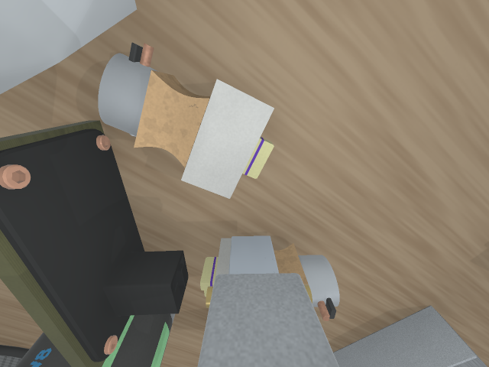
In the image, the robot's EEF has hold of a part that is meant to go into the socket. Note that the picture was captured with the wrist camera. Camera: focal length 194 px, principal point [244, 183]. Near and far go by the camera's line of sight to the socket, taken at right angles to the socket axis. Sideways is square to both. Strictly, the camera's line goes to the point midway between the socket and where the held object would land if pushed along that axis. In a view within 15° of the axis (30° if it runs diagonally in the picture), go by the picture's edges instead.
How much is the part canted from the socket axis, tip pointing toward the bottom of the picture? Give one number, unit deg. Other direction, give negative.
-1

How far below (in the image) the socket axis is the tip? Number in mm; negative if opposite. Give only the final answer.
0.4
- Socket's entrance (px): [180, 280]
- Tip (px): [204, 280]
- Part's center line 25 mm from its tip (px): [261, 279]
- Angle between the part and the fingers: 90 deg
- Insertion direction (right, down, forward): [-1.00, 0.03, -0.02]
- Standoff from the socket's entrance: 9.8 mm
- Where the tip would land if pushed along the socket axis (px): [181, 281]
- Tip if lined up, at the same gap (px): [203, 279]
